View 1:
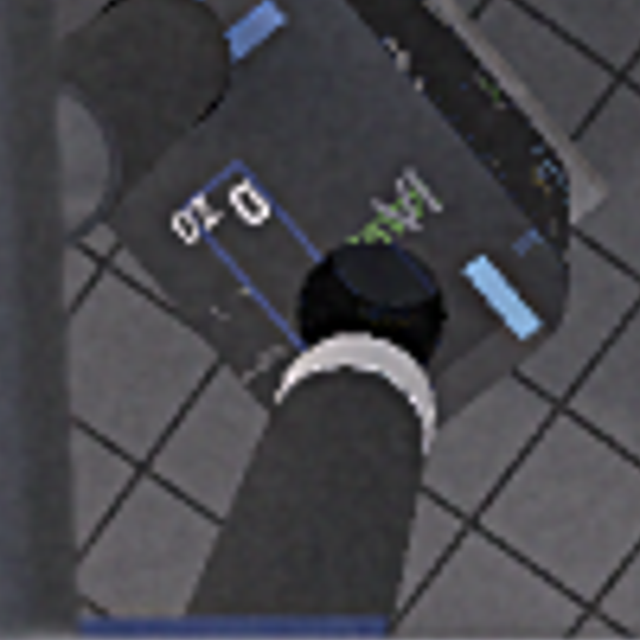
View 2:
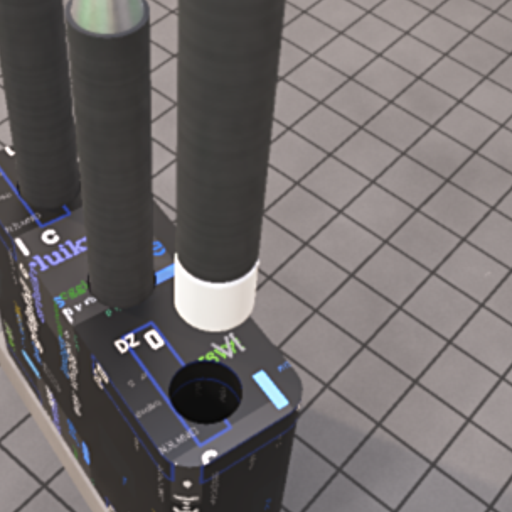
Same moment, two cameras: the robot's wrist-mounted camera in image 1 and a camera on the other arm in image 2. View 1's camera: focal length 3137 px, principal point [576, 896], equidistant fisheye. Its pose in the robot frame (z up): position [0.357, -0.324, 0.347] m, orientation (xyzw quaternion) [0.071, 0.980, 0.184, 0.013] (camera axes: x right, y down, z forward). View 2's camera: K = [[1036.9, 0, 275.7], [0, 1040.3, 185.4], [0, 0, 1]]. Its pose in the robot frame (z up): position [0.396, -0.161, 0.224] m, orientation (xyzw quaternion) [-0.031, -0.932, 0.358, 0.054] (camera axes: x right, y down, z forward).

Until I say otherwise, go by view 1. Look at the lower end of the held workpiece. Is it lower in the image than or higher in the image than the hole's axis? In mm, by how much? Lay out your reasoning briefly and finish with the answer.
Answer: Leading end at [356, 409], hole at [371, 314]
Gap along the axis ≈ 33.9 mm
Pushed straight in, it lands at [379, 336]
Its miss has a component of 22.4 px down in the image
Scale that way ≈ 9.87 px/mm
Offset = 22.4 / 9.87 = 2.3 mm
So: lower, 2.3 mm

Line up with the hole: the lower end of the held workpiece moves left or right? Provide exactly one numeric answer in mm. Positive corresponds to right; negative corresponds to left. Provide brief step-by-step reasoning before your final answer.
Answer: Leading end at [356, 409], hole at [371, 314]
Gap along the axis ≈ 33.9 mm
Pushed straight in, it lands at [379, 336]
Its miss has a component of 8.0 px right
Scale that way ≈ 10.08 px/mm
Offset = 8.0 / 10.08 = 0.8 mm
So: -0.8
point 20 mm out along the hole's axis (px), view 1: [357, 353]
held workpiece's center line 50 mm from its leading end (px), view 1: [310, 555]
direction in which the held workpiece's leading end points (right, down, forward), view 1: [0.00, -0.36, 0.93]
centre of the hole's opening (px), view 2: [205, 391]
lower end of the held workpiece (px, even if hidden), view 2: [214, 301]
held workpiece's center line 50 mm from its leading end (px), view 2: [226, 90]
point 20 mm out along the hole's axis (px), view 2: [208, 334]
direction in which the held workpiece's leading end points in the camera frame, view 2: [-0.08, 0.67, 0.74]
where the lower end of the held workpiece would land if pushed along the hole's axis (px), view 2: [208, 401]

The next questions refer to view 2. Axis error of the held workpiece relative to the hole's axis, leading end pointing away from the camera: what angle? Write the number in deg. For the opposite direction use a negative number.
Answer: 0
